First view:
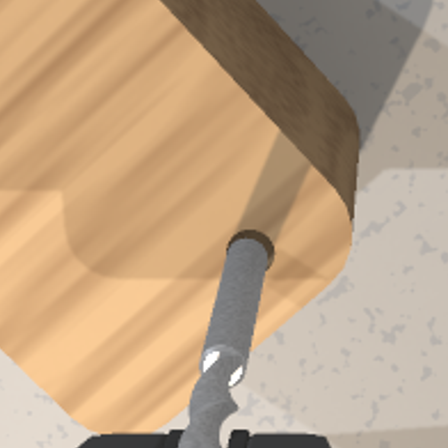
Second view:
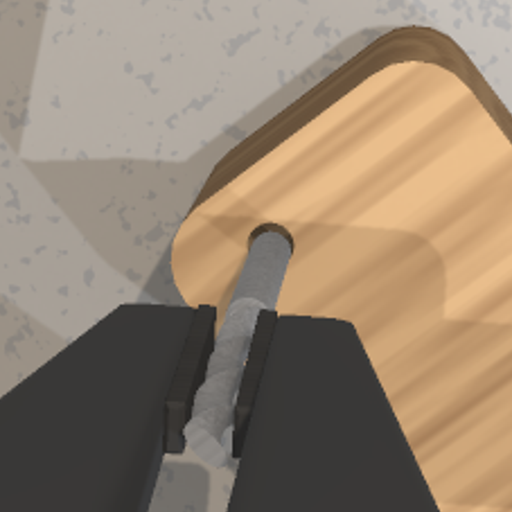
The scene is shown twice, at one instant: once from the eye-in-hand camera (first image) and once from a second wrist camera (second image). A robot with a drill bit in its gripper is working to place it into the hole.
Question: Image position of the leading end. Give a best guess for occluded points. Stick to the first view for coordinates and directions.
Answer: [247, 256]

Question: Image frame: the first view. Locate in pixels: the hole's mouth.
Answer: [250, 252]

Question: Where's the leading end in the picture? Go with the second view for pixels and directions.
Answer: [271, 250]

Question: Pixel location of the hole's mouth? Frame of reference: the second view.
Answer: [270, 245]

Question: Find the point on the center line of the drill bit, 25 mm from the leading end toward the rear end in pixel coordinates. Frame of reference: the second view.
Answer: [252, 306]

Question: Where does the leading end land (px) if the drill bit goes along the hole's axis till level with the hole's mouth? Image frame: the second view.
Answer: [272, 247]

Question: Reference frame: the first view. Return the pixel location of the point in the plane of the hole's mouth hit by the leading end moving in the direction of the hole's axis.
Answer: [248, 251]

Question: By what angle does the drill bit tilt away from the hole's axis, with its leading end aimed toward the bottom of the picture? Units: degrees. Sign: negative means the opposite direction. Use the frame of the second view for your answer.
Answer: 0

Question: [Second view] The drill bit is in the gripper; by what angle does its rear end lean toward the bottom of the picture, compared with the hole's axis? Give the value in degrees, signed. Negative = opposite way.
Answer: 0
